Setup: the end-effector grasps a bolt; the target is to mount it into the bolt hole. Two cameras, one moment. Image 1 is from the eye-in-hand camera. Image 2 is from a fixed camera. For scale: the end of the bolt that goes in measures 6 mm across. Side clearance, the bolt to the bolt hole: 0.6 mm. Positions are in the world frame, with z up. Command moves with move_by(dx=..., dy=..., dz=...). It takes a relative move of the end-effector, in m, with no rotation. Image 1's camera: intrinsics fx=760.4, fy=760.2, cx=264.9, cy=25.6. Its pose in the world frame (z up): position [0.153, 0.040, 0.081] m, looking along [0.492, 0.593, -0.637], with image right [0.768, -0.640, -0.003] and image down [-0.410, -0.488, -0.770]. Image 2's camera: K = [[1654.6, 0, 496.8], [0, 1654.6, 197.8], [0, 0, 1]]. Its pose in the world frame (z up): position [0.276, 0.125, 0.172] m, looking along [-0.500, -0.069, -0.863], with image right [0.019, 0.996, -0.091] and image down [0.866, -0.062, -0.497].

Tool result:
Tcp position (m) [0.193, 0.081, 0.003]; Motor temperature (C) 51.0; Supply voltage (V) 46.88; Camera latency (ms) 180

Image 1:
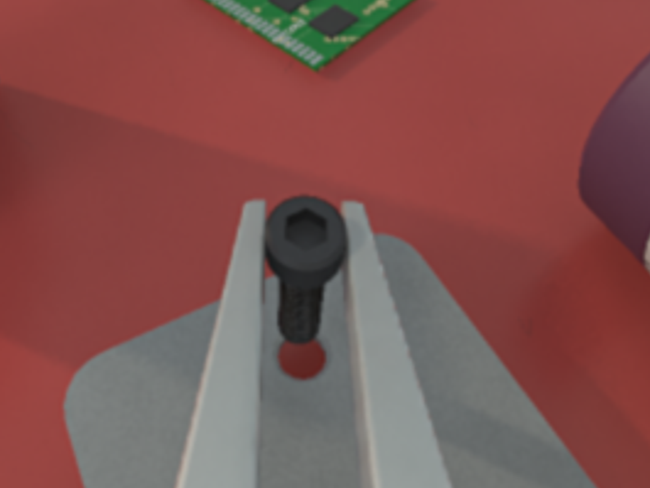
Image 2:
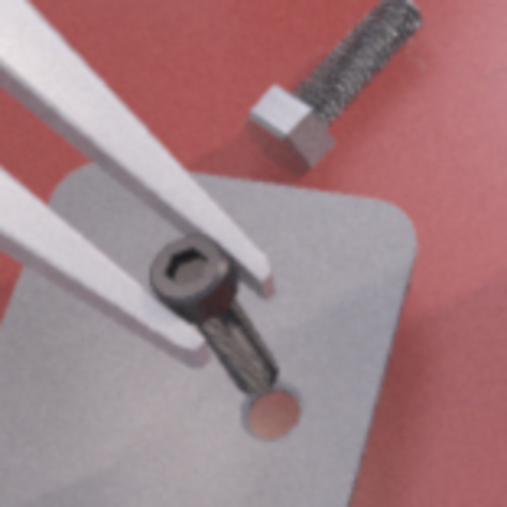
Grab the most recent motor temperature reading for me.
51.0 C
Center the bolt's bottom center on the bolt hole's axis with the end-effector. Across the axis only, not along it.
move_by(dx=0.001, dy=0.000, dz=0.000)
